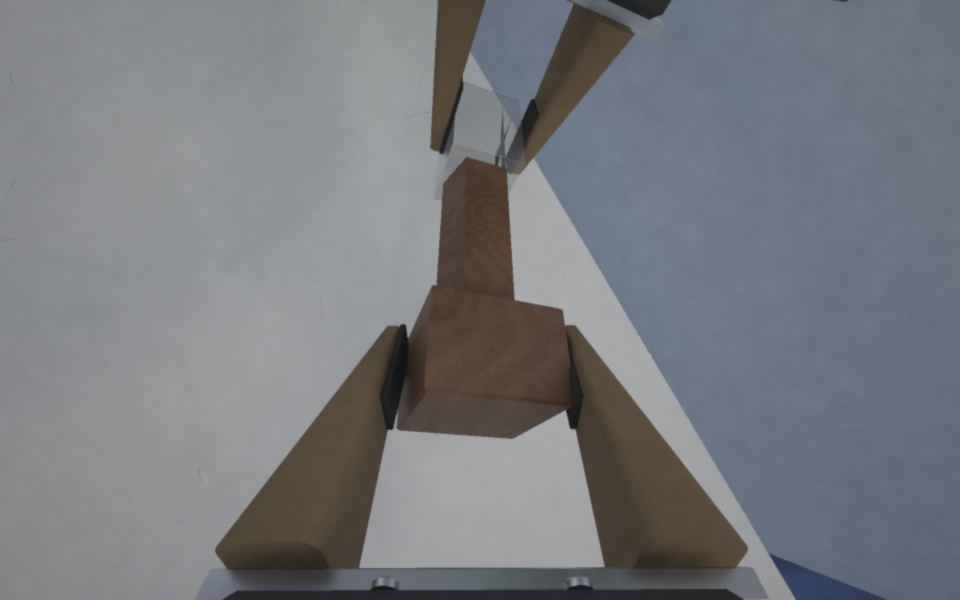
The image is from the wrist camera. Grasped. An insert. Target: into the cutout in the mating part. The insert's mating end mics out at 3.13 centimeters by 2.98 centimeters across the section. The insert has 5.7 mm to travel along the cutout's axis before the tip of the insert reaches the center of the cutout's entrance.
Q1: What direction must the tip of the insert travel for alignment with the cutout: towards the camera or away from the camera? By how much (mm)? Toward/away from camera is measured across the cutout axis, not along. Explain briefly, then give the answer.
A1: Leading end at (477, 182), cutout at (477, 182)
Gap along the axis ≈ 5.7 mm
Pushed straight in, it lands at (477, 174)
Its miss has a component of 7.9 px towards the camera
Scale that way ≈ 1.59 px/mm
Offset = 7.9 / 1.59 = 5.0 mm
Final answer: away, 5.0 mm
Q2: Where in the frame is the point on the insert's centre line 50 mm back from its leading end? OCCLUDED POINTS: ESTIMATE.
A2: (477, 266)
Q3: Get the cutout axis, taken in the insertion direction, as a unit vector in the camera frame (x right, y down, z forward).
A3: [0.00, -0.84, 0.54]
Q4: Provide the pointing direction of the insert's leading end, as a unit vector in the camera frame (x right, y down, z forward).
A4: [-0.01, -0.84, 0.54]
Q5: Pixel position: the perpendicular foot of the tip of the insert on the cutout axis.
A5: (477, 190)
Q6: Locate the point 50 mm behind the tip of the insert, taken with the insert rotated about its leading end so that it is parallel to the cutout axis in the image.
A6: (476, 266)
